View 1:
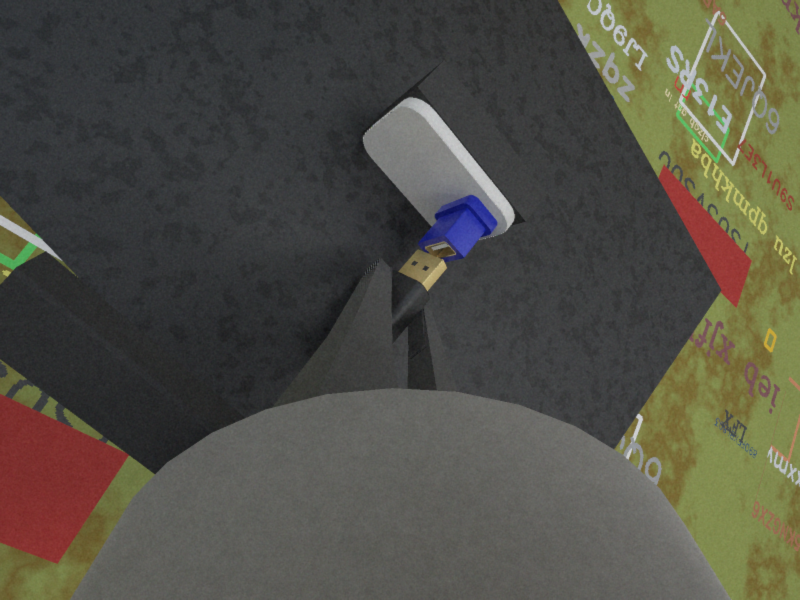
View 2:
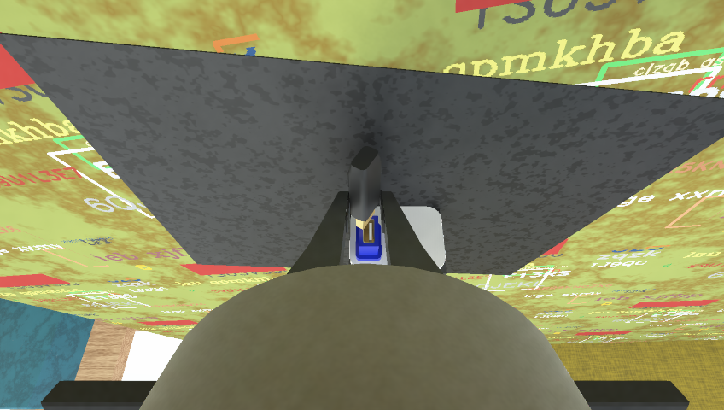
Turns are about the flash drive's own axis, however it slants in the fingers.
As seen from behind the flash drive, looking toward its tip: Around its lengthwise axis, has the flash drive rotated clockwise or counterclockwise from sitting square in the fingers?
clockwise
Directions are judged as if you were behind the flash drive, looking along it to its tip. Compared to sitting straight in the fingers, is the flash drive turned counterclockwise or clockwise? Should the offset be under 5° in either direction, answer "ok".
clockwise
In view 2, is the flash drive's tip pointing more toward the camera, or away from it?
away
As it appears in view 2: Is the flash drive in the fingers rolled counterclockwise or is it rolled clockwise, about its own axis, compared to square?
clockwise
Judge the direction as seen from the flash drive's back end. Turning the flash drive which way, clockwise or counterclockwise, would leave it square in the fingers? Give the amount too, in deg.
counterclockwise, 31°
